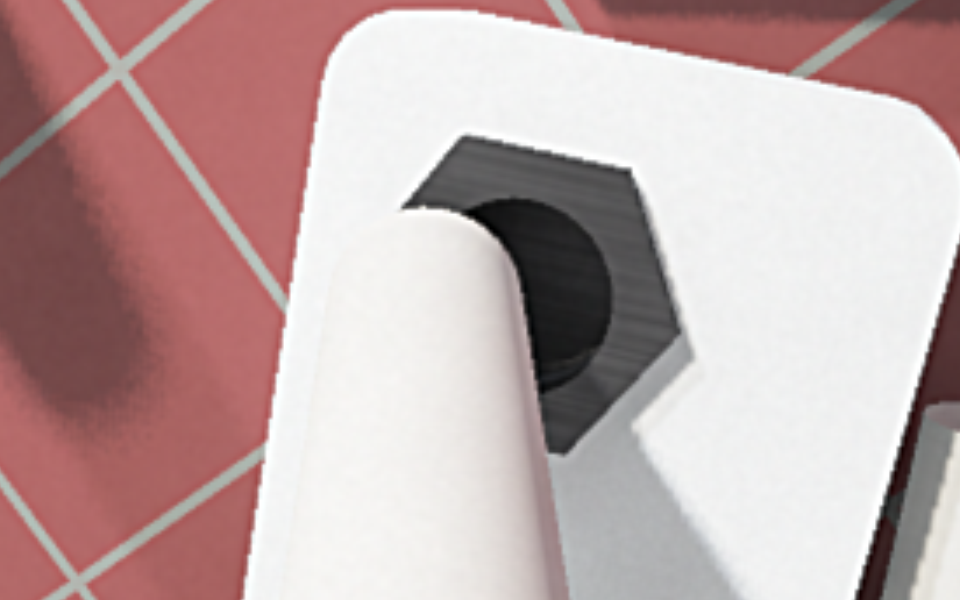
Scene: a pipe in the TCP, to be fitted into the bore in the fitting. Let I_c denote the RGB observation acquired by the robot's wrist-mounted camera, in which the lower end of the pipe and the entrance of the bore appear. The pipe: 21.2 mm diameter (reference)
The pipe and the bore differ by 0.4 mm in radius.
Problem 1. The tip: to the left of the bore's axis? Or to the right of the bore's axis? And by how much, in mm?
Left, 9.4 mm
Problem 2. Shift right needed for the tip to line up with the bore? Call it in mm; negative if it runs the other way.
9.4
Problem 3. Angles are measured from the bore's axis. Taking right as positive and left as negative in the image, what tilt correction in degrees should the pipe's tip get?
13°
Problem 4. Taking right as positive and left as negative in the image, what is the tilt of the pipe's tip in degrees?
-13°
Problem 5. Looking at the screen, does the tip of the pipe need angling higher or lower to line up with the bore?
Lower
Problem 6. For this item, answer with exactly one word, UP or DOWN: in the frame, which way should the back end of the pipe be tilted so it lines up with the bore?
UP
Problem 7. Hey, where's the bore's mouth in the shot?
(513, 299)
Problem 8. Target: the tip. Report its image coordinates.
(424, 303)
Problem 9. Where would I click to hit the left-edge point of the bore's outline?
(417, 295)
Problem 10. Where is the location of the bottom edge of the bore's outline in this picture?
(512, 397)
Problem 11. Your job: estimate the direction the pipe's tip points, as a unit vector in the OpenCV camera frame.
[-0.01, -0.47, 0.88]
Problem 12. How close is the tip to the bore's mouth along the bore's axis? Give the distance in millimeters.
Unclear from nearly end-on: roughly 1 to 21 mm. A side view would settle it.
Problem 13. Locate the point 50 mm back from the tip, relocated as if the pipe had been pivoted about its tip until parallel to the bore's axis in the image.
(281, 400)
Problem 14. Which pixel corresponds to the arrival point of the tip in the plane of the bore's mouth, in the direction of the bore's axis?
(430, 299)
